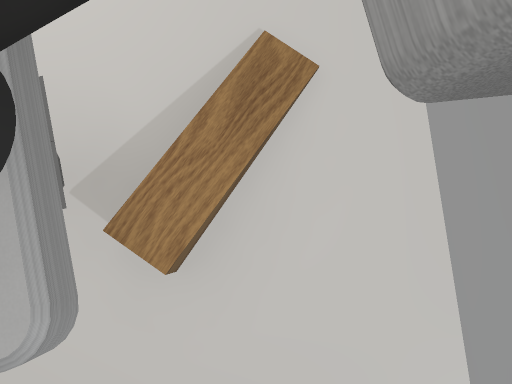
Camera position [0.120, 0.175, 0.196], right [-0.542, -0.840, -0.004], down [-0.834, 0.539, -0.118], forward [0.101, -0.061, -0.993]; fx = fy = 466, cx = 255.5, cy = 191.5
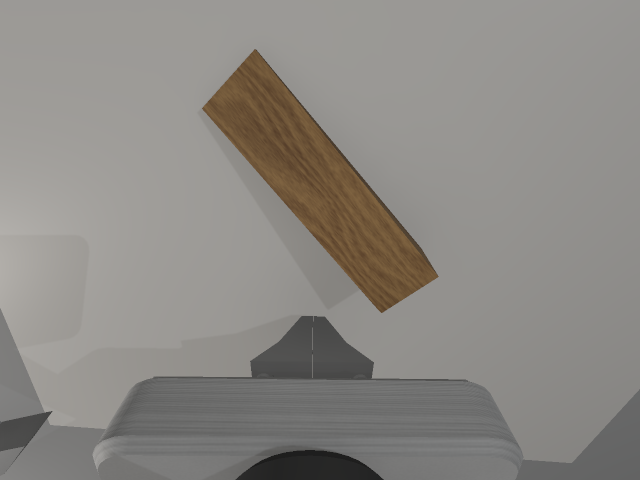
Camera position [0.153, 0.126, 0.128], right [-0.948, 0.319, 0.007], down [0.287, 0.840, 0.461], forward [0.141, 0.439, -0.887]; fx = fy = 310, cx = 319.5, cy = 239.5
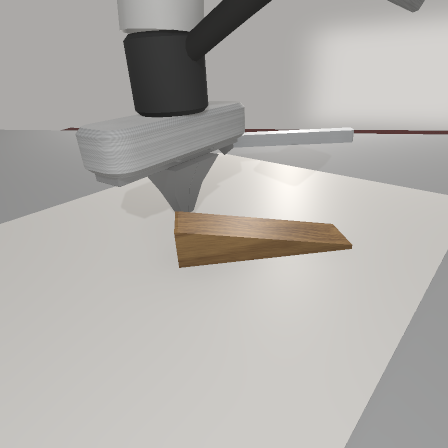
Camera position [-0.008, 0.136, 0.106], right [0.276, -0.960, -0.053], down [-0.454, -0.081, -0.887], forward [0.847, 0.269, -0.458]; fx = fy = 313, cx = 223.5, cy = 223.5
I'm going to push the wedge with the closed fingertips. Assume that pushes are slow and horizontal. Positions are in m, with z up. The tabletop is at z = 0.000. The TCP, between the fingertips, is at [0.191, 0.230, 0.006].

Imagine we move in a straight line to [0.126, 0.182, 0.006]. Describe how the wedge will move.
It slides, and turns counterclockwise by about 50° (seen from above).
